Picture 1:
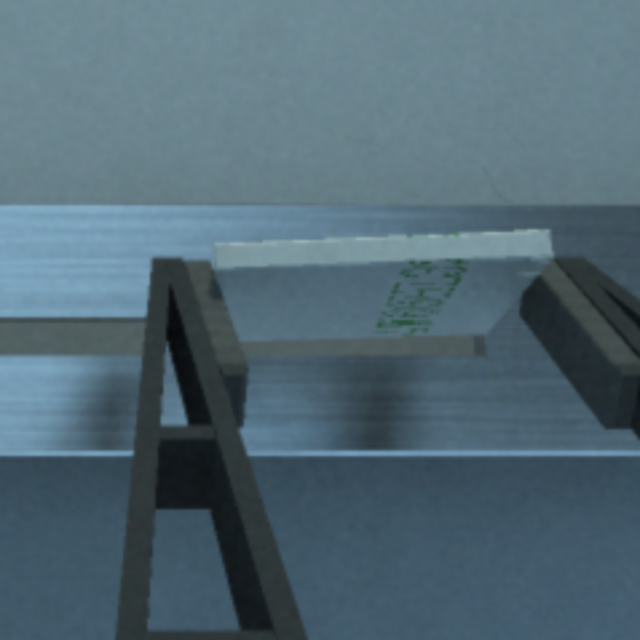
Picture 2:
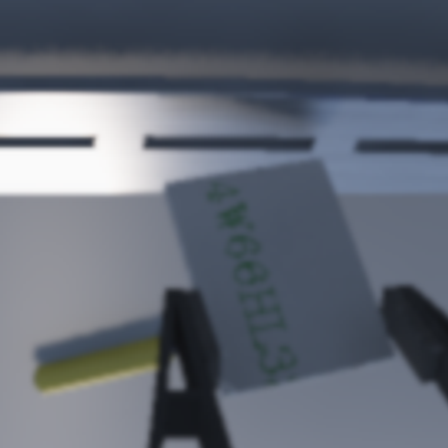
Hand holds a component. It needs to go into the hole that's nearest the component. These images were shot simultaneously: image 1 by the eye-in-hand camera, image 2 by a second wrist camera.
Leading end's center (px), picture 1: (351, 327)
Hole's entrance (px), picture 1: (352, 336)
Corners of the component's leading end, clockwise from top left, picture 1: (221, 320), (483, 312), (485, 334), (222, 342)
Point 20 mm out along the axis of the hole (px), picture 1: (413, 298)
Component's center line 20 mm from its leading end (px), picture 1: (367, 283)
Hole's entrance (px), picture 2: (230, 143)
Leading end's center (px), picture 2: (243, 172)
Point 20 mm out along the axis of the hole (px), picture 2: (245, 264)
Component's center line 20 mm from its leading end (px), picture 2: (285, 297)
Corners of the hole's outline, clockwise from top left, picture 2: (143, 134), (317, 137), (311, 151), (141, 149)
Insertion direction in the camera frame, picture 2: [0.00, -0.87, 0.49]
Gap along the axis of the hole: 5.1 mm
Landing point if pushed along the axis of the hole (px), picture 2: (239, 143)
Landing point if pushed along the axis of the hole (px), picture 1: (337, 336)
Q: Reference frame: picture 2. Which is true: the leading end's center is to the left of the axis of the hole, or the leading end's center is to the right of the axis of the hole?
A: Right
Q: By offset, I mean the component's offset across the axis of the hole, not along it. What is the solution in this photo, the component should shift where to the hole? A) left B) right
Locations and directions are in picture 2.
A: A
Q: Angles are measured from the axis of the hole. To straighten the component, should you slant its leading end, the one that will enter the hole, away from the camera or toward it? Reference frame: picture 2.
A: away
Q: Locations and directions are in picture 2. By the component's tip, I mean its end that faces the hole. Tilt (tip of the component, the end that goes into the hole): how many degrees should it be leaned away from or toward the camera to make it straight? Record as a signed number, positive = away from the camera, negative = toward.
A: 3°
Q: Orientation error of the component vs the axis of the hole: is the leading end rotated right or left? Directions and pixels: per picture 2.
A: Left
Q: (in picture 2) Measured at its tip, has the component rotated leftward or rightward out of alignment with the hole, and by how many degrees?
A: Leftward, 10°
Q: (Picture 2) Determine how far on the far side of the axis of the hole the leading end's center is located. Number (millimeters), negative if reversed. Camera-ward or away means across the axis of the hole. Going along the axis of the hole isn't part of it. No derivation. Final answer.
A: 0.4
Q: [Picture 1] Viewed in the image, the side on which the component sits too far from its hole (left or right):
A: Left
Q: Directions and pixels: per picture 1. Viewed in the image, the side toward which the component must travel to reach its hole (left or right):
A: Right
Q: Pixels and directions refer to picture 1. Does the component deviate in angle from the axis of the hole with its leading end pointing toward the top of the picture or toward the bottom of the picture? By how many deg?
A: 1° down
